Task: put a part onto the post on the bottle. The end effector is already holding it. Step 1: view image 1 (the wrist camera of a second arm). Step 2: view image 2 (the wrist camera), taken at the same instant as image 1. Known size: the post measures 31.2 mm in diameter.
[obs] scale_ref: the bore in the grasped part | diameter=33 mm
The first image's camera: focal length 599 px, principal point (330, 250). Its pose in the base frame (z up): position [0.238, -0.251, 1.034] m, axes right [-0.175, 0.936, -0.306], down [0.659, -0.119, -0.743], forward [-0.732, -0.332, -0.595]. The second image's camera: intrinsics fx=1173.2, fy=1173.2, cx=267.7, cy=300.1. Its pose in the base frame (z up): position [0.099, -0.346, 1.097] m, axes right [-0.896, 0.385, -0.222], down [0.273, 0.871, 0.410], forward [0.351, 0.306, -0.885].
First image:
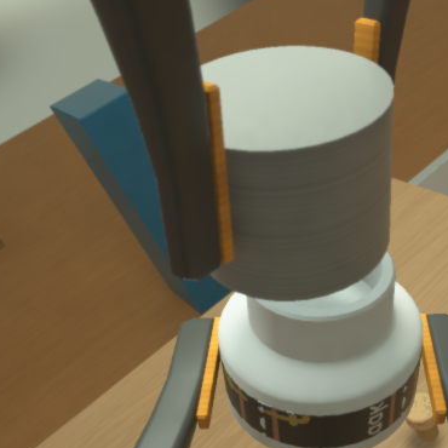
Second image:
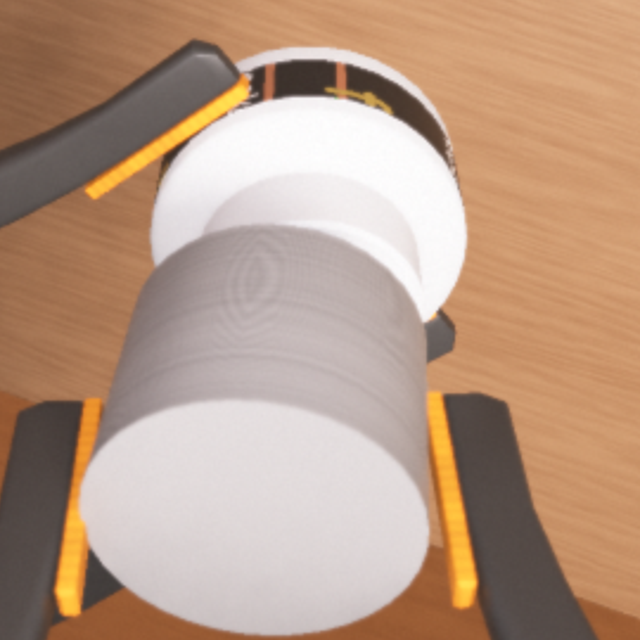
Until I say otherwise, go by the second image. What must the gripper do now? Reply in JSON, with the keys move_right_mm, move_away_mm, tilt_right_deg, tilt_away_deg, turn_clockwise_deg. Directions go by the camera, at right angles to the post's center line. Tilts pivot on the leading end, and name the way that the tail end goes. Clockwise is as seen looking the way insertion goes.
{"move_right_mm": 3.7, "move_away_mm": 3.2, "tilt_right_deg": 4, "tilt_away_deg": 0, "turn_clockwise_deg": 0}
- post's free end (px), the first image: (319, 265)
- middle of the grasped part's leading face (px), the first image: (294, 234)
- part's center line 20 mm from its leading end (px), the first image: (285, 145)
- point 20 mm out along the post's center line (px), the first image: (318, 181)
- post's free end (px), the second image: (307, 319)
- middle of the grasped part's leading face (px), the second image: (278, 343)
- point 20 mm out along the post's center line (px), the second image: (307, 425)
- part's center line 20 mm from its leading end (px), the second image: (261, 459)
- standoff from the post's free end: 8.7 mm
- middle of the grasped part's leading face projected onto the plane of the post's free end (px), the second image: (279, 299)
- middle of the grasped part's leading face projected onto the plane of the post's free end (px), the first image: (296, 269)
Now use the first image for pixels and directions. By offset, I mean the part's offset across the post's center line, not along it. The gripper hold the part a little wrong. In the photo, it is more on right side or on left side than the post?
Left side
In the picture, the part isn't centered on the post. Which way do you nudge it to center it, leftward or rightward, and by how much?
Rightward, 4.8 mm
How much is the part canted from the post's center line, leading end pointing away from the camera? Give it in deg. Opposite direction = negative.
3
